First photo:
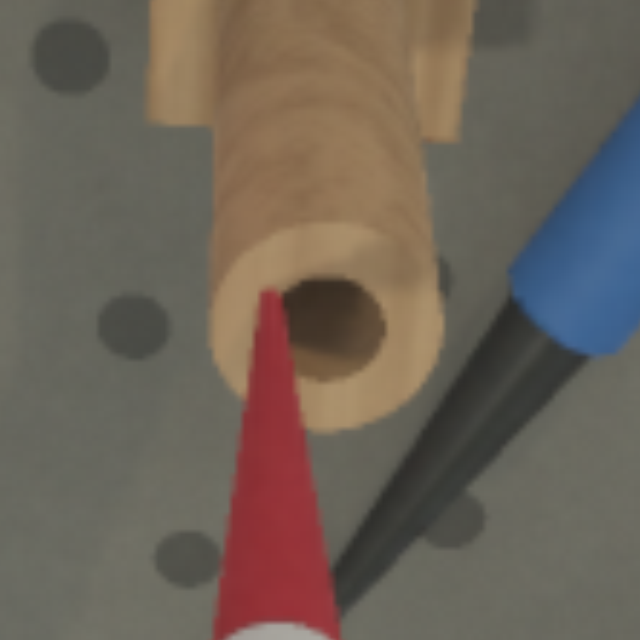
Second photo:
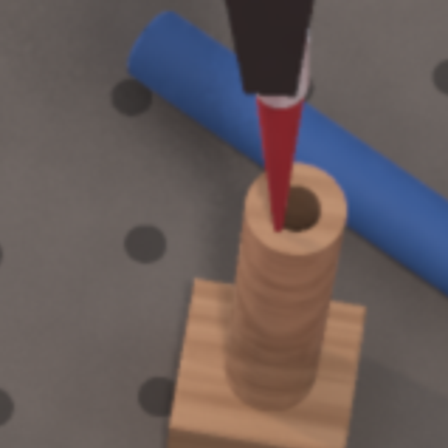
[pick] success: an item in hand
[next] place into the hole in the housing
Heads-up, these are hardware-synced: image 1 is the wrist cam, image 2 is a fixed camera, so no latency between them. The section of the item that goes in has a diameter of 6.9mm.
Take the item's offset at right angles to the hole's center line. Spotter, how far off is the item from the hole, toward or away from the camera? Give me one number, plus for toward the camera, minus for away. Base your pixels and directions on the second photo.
+4 mm
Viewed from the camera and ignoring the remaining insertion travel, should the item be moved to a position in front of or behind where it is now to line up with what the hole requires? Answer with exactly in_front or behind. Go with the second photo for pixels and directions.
behind
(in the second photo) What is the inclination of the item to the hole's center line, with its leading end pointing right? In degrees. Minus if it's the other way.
3
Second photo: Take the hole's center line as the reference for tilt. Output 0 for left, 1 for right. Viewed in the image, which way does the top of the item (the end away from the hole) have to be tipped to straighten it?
1
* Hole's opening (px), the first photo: [326, 329]
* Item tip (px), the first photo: [270, 297]
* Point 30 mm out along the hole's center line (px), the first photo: [339, 597]
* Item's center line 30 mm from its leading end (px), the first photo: [274, 535]
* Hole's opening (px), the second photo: [295, 208]
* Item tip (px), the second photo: [278, 228]
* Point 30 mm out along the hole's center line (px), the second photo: [310, 114]
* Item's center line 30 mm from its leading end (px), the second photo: [279, 133]
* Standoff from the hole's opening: 0 mm
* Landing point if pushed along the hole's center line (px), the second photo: [277, 229]
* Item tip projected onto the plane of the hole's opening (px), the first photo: [270, 296]
